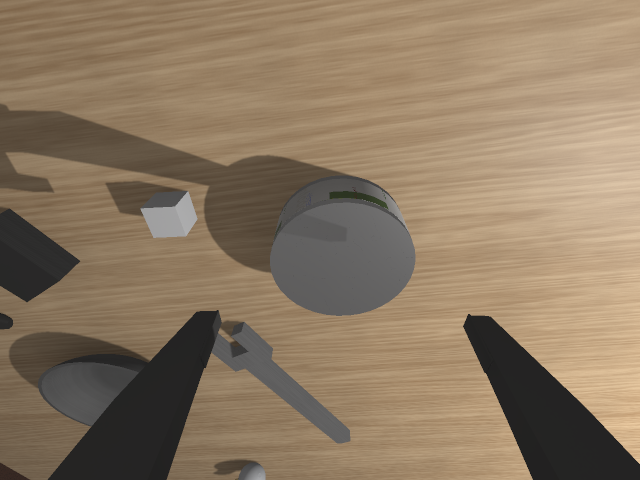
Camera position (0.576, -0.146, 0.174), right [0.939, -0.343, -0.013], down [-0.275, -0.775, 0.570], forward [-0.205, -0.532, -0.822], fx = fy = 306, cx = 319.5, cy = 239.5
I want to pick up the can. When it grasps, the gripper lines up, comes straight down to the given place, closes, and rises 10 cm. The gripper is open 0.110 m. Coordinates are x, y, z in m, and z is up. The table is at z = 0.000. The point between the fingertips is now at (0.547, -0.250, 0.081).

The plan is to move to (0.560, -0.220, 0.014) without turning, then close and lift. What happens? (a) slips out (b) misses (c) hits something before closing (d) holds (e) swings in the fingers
a

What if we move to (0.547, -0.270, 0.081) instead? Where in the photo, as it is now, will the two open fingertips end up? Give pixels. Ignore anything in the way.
(241, 342) and (468, 345)

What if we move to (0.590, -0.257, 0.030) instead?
(317, 237) and (510, 240)
